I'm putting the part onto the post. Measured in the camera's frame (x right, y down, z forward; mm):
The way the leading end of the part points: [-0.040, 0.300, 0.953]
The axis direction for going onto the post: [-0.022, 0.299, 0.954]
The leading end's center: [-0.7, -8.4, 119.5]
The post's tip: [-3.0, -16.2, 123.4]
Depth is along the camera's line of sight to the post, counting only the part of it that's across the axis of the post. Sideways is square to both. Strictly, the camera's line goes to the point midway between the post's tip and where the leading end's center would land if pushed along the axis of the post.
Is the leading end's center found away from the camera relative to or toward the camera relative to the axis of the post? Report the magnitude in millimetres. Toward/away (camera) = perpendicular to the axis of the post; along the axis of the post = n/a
Toward, 8.6 mm

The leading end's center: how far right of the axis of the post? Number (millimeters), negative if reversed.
2.4

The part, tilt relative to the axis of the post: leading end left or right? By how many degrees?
Left, 1.1 deg
